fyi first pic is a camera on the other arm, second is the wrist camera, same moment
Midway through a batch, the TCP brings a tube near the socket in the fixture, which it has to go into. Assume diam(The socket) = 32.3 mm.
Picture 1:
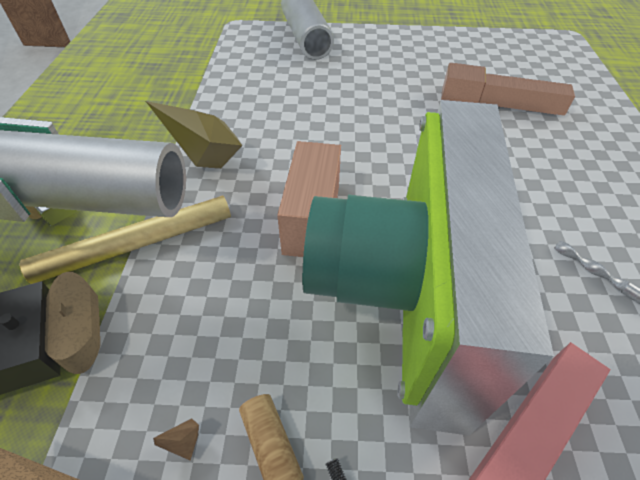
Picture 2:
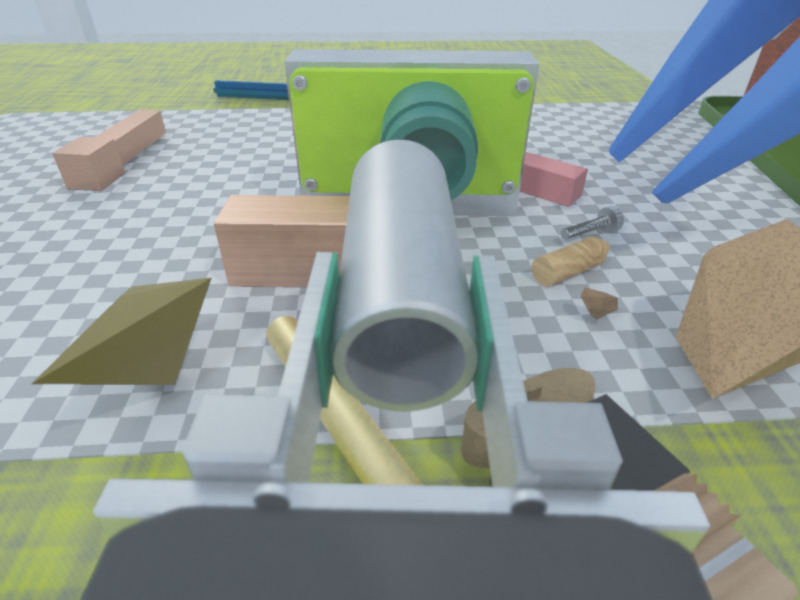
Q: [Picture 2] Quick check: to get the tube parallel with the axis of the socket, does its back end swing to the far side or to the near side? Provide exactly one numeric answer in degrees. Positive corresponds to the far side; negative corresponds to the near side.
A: 0.1

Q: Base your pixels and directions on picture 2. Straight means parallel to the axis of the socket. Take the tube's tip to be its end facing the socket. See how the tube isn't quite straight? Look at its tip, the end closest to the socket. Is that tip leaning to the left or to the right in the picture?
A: Left

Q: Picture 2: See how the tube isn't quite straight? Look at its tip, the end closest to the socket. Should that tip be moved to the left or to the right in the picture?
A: Right
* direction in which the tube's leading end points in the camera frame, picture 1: [1.00, 0.08, -0.05]
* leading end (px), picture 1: (172,180)
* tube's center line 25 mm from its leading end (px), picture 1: (114,176)
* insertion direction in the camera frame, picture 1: [0.99, 0.11, -0.07]
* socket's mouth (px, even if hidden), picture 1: (310,244)
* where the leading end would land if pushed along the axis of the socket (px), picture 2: (402,123)
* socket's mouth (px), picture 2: (429,163)
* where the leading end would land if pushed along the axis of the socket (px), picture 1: (313,195)
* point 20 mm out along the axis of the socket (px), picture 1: (263,239)
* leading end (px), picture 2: (399,186)
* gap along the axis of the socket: 60 mm

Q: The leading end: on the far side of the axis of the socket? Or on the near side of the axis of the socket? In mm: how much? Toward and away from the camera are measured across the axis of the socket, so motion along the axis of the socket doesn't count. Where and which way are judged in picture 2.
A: near side, 18 mm
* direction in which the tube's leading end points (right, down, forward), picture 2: [-0.02, -0.61, 0.79]
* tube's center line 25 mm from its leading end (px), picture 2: (400,223)
